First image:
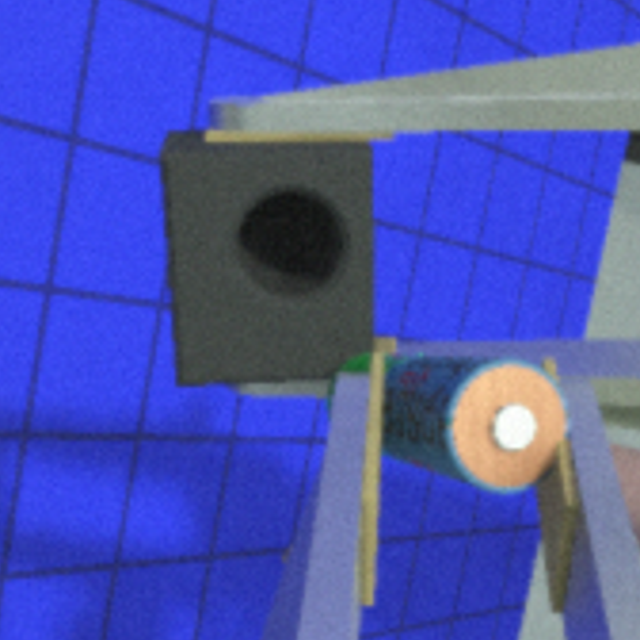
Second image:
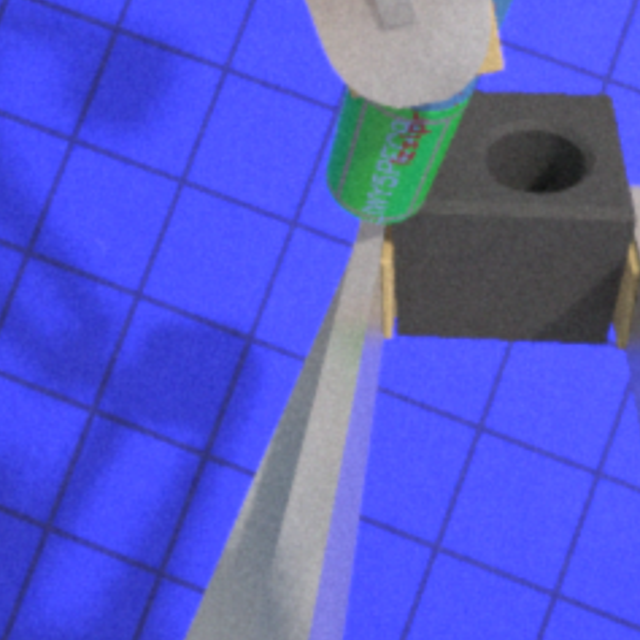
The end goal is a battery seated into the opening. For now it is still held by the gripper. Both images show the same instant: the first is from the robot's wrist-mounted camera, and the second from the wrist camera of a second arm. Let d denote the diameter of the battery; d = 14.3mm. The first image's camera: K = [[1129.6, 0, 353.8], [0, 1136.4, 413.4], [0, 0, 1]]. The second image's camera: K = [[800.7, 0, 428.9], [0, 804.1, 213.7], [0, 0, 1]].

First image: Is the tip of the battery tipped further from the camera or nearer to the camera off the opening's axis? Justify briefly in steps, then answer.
Tip at [371, 401]
50 mm back along its center line: [510, 426]
If it were straight, that would be at [428, 558]
The difference has a component of 88.3 px nearer to the camera
At about 8.45 px/mm, that's 88.3 / 8.45 = 10.4 mm
Its tail end leans asin(10.4 / 50) = 12° that way, so its tip points further from the camera
So: Further
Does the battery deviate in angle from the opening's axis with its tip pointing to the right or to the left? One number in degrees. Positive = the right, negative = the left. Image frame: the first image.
-15
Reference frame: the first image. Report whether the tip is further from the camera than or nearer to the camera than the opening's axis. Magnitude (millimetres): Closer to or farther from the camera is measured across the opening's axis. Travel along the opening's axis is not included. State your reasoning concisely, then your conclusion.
The first image: tip at [371, 401], opening at [290, 247]
The second image: tip at [375, 181], opening at [536, 154]
Let g be the gap along the axis, d the offset away from the first image's camera, and s the offset to the right in the first image
s ≈ 4.4 mm
In the first image it looks 24.8 mm out along the axis: 0.21 g + 0.97 d - 0.06 s = 24.8
In the second image it looks -6.0 mm out along the axis: 0.78 g - 0.24 d - 0.57 s = -6.0
Solving: g = 3.3 mm, d = 25.1 mm
So: Further, 25.1 mm
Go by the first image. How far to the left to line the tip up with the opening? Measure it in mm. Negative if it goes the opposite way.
4.4
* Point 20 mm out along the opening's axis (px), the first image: [298, 280]
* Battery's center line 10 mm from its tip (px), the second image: [391, 135]
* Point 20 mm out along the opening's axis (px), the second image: [550, 36]
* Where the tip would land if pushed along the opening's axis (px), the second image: [376, 198]
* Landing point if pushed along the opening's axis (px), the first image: [368, 394]
